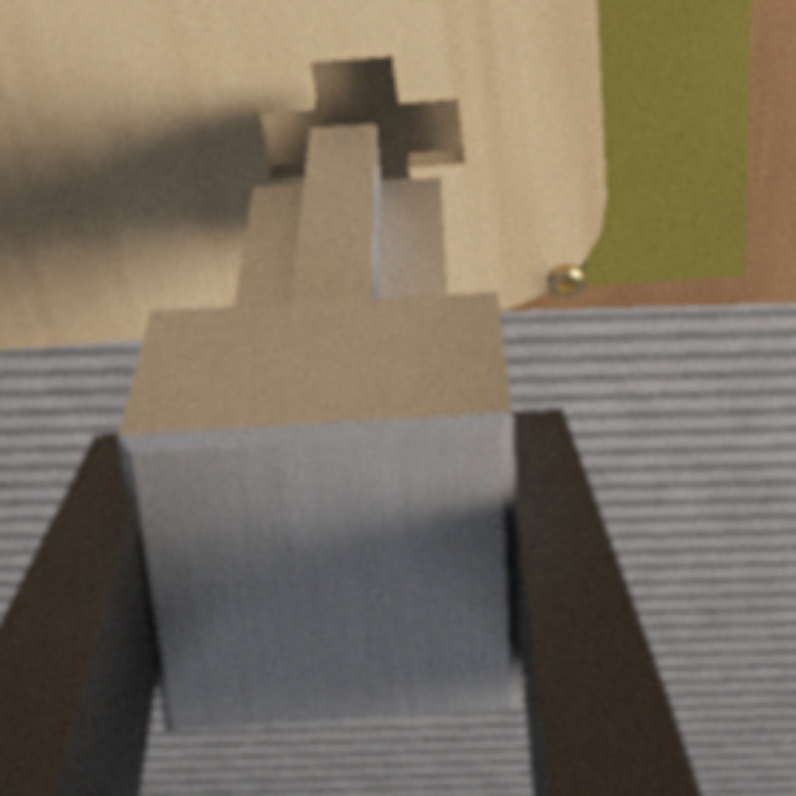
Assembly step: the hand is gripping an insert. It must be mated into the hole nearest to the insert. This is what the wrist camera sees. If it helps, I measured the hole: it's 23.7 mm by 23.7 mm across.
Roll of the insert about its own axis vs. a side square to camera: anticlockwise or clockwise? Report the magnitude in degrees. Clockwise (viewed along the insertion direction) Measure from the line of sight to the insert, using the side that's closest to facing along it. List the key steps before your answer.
Across its tip, its midline runs from (262, 212) to (437, 203)
Square to the camera, that would run from (262, 203) to (437, 212)
So it's rolled about 7° anticlockwise
Final answer: anticlockwise, 7°

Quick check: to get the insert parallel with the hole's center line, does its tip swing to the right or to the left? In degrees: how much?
0°

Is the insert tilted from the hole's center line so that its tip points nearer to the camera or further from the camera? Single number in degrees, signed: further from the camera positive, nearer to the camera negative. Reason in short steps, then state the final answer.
If it were straight, the insert would be seen about 42° from end-on
It's seen about 28° from end-on
Its tail end leans 42 - 28 = 14° nearer to the camera, so its tip points further from the camera
Final answer: 14

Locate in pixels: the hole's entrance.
(362, 139)

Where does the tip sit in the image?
(350, 207)

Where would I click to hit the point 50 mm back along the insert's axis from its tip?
(335, 485)

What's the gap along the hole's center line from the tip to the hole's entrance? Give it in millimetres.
12.3 mm

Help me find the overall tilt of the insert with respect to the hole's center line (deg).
14°
